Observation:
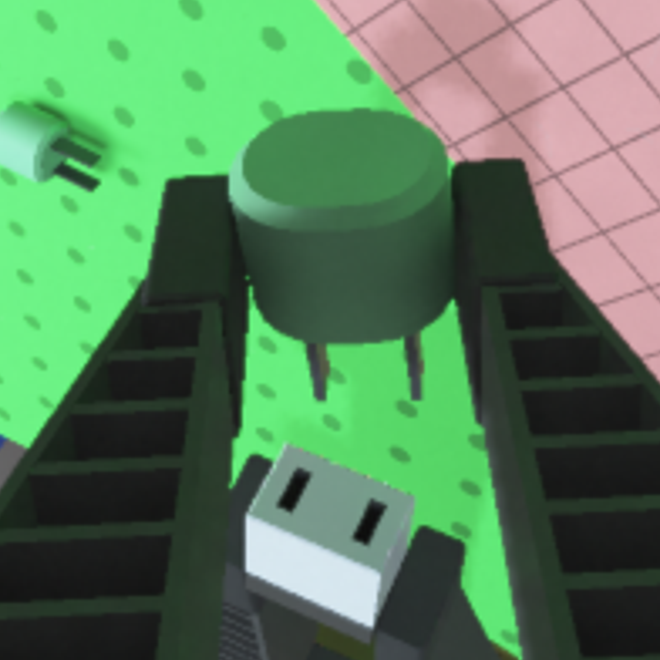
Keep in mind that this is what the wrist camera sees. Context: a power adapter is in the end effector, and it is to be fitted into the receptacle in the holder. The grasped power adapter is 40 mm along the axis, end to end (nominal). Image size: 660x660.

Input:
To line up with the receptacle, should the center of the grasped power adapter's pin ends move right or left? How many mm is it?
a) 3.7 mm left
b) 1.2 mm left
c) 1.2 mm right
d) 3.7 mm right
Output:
a

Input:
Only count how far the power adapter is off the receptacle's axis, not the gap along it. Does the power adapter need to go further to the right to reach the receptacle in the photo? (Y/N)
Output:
N

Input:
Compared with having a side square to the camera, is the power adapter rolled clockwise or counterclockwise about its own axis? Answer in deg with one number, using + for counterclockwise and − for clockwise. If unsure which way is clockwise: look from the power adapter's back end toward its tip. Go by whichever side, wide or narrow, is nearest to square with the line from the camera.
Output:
-9.7

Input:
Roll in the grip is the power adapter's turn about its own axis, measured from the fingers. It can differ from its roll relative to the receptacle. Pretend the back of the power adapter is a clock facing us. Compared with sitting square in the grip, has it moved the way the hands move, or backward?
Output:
It has moved the way the hands move, 5.9°.

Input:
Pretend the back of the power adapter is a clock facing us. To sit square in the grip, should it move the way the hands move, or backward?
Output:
It should move backward, 5.9°.

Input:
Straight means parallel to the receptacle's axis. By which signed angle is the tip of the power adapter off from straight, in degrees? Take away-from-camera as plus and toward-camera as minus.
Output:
-6.8°

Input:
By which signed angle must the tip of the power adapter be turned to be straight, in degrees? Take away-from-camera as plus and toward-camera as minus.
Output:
+6.8°

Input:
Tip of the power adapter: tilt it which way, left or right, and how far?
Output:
9.7° to the left

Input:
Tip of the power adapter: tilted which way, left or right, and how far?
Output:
9.7° to the right

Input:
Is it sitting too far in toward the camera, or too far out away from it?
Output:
Too far in toward the camera

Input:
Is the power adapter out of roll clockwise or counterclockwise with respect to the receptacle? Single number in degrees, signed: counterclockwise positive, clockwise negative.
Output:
20.1

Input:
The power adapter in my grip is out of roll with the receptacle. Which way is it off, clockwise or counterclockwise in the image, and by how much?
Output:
Counterclockwise, by 20.1°.
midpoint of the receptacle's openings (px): [331, 505]
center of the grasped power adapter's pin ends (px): [370, 384]
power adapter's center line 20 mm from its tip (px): [354, 279]
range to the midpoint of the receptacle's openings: 21.5 cm
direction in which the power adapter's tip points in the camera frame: [0.11, 0.75, 0.65]
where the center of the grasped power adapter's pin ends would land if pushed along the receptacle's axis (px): [355, 516]
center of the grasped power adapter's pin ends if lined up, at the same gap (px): [343, 373]
